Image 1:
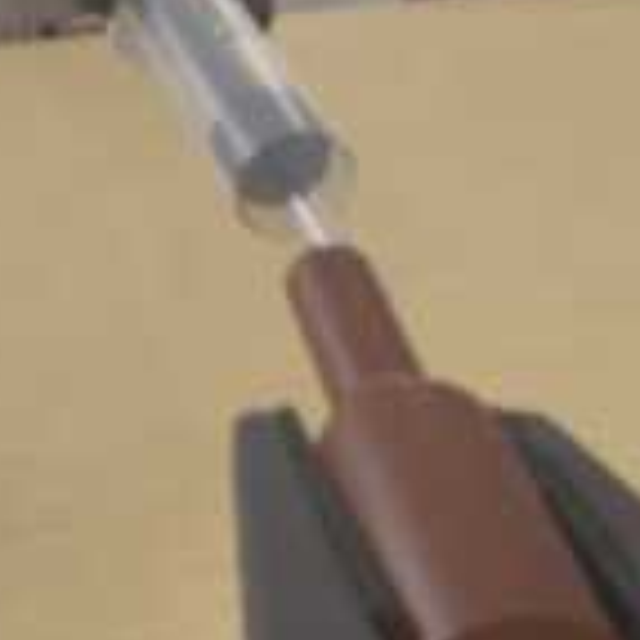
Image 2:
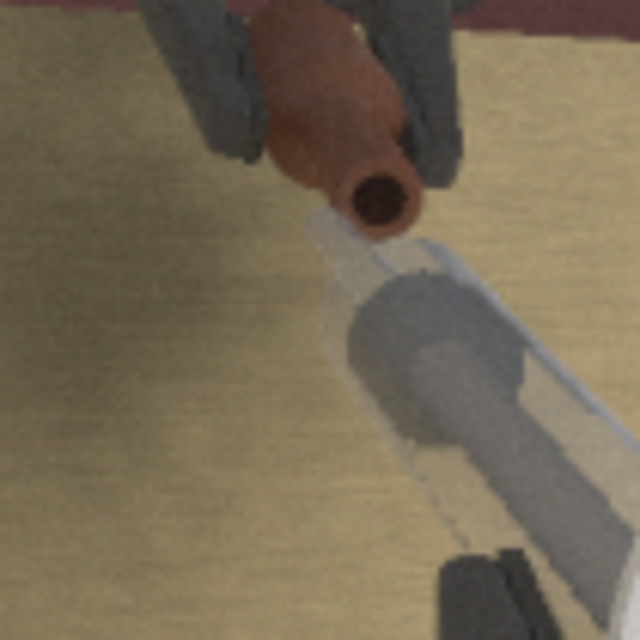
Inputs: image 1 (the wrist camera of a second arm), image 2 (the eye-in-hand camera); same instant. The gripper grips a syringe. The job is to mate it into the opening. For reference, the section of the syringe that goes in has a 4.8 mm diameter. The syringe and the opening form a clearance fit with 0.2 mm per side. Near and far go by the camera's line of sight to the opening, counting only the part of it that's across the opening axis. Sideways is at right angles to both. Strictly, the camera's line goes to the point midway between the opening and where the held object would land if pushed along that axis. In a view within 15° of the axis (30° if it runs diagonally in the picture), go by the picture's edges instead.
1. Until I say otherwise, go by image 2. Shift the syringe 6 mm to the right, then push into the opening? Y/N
No. Tilt the syringe's rear end 5° to the left and 3° nearer to the camera, pivoting on its leading end. Then make that move, and guide it straight in.
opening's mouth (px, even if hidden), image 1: (328, 279)
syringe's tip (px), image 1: (372, 306)
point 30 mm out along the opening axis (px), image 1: (266, 137)
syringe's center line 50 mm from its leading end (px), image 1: (228, 82)
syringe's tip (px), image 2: (324, 226)
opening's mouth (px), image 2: (379, 200)
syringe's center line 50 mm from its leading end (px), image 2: (511, 451)
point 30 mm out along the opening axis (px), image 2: (449, 316)
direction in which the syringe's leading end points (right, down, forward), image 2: [-0.14, -0.20, 0.97]
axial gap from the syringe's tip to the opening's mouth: 0 mm
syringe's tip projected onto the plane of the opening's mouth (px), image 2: (323, 225)
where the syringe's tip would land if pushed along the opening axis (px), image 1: (373, 308)
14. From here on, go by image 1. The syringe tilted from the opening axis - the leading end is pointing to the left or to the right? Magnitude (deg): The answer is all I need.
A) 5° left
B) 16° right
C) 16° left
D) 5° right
D
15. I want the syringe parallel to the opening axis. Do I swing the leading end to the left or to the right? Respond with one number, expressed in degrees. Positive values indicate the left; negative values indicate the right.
+5
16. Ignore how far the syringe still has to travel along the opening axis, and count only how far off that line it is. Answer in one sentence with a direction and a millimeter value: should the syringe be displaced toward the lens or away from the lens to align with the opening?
It should be displaced 5 mm toward the lens.
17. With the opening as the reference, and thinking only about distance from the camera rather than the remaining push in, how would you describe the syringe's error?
Further from the camera than the target
